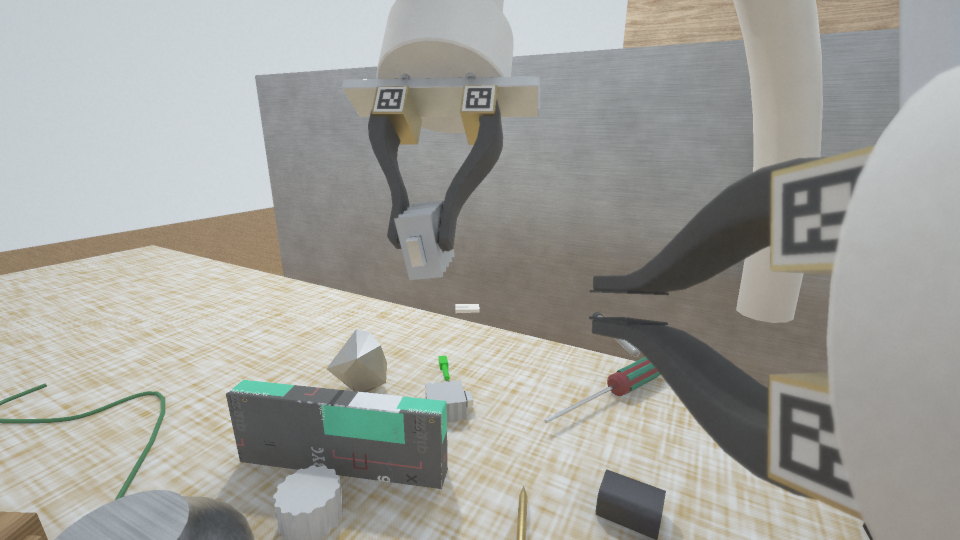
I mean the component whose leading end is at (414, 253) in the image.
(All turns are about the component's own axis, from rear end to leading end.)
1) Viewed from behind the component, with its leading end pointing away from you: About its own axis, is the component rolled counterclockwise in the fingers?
no

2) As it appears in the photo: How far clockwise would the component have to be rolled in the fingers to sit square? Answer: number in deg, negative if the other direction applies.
9
